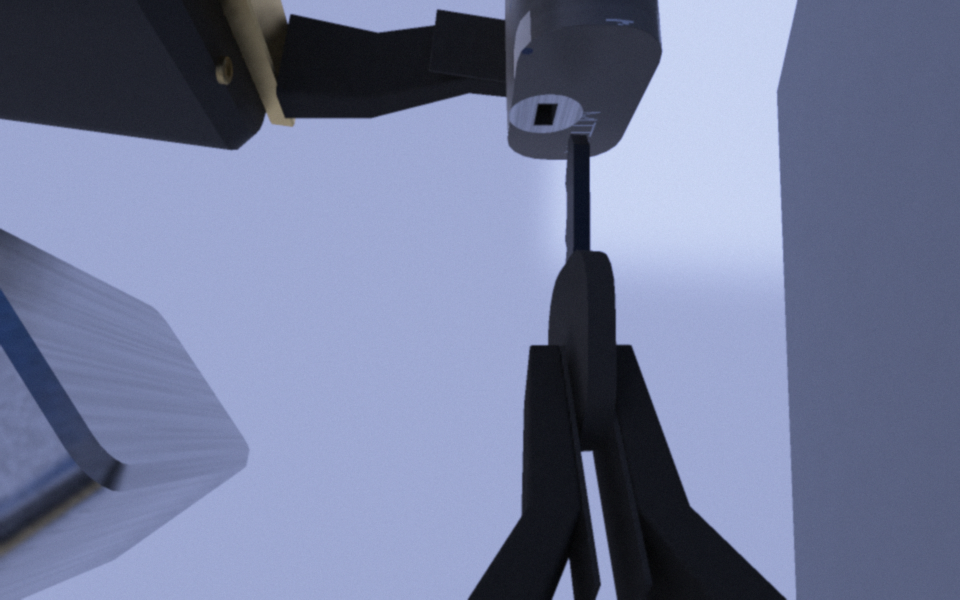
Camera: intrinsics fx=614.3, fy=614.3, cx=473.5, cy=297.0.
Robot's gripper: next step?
Tilt the grasped key's rear end 2 degrees right and 2 degrees farther from the camera, pivoting on its leading end. Twist it 3 degrees counterclockwise, as seen from its rear end. Shift the grasped key 5.0 mm left and 2.2 mm farther from the camera. Then push it straight in.
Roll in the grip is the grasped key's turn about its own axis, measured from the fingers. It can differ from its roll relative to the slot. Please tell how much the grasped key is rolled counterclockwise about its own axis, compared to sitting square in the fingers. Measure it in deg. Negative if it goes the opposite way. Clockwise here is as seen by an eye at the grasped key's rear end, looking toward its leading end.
-3
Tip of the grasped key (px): [577, 137]
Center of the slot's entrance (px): [545, 114]
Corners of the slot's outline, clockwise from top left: [537, 103], [558, 103], [552, 125], [533, 125]
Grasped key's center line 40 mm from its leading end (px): [576, 385]
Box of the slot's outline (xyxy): [533, 103, 558, 125]
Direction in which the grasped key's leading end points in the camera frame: [0.05, -0.96, 0.26]
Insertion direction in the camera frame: [0.00, -0.97, 0.23]
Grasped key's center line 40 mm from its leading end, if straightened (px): [588, 387]
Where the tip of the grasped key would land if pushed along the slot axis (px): [575, 105]
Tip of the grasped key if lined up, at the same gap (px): [546, 146]
